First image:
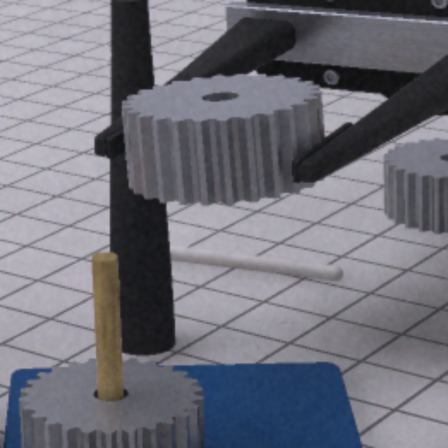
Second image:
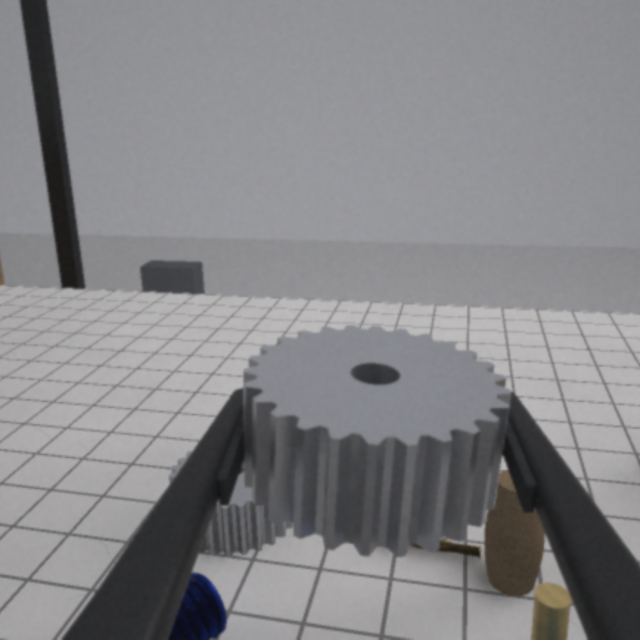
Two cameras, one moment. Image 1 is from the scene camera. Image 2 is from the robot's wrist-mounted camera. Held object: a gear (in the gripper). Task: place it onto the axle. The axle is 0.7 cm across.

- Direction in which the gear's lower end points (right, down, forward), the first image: [0.11, 0.98, 0.16]
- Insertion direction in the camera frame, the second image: [0.03, 0.96, 0.29]
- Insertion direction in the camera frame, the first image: [0.07, 0.98, 0.21]
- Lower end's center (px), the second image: (368,468)
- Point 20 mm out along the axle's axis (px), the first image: (101,185)
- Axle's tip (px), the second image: (552,595)
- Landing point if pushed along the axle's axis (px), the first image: (230,279)
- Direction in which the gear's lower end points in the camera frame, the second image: [-0.04, 0.95, 0.31]
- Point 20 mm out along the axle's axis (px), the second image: (560,511)
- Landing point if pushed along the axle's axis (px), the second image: (368,582)
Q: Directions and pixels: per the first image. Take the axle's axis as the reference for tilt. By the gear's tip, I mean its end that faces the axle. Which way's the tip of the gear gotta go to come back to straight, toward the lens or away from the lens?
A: Away
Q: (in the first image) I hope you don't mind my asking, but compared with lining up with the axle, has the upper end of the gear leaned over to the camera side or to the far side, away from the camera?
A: Far side
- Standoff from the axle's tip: 27.5 mm
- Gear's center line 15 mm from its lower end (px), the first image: (222,119)
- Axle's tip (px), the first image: (104,256)
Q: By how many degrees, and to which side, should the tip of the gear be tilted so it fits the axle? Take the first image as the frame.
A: 3° to the left
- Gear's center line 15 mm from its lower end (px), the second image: (373,401)
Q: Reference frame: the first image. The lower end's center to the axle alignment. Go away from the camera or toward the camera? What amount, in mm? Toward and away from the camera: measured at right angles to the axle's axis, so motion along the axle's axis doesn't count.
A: 18.9 mm away
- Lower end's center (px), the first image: (227,177)
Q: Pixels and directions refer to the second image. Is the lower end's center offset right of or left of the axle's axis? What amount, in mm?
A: 37.4 mm left
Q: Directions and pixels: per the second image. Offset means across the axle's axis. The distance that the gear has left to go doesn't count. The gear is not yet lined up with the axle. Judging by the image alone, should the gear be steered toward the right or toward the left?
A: Toward the right
